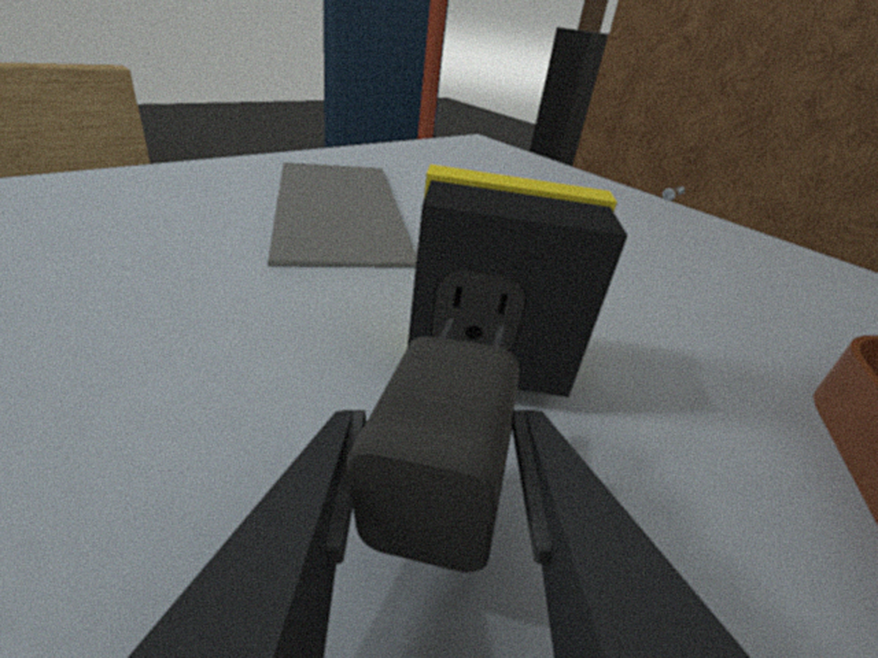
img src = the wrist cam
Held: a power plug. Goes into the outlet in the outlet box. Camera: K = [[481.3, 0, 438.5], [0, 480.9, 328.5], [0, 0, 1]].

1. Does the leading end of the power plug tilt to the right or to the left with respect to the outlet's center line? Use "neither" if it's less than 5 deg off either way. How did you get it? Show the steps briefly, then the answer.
Leading end at (475, 348)
50 mm back along its center line: (421, 507)
If it were straight, that would be at (466, 518)
The difference has a component of 45.8 px to the left
At about 5.8 px/mm, that's 45.8 / 5.8 = 7.9 mm
Its back end leans asin(7.9 / 50) = 9° that way, so its leading end points to the right
=> right
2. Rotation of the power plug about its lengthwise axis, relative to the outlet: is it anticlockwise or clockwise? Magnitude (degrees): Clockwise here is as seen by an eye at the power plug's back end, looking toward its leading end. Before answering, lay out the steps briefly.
Across its leading end, its midline runs from (448, 344) to (502, 352)
Matched to the outlet, that would run from (448, 342) to (502, 355)
So it's rolled about 7° anticlockwise
=> anticlockwise, 7 deg
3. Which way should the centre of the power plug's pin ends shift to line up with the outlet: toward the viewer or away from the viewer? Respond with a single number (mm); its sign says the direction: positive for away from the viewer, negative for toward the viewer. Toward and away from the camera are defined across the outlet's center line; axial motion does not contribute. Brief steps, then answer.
Leading end at (475, 348), outlet at (477, 316)
Gap along the axis ≈ 15.2 mm
Pushed straight in, it lands at (476, 317)
Its miss has a component of 1.5 px away from the viewer
Scale that way ≈ 2.99 px/mm
Offset = 1.5 / 2.99 = 0.5 mm
=> -0.5
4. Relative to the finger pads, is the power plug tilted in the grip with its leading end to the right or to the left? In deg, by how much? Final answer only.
right, 14 deg
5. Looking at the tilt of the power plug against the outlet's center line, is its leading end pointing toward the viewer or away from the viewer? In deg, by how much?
away, 1 deg
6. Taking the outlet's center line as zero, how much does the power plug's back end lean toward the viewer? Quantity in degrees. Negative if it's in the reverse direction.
1
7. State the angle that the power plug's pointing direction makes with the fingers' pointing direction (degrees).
14 deg
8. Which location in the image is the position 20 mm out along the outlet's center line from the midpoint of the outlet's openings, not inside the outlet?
(475, 358)
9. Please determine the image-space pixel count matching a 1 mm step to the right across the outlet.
3.5
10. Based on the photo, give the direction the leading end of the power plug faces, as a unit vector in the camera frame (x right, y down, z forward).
[0.25, -0.52, 0.82]
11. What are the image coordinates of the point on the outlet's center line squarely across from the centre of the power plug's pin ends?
(475, 347)
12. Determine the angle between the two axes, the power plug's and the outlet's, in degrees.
9 deg
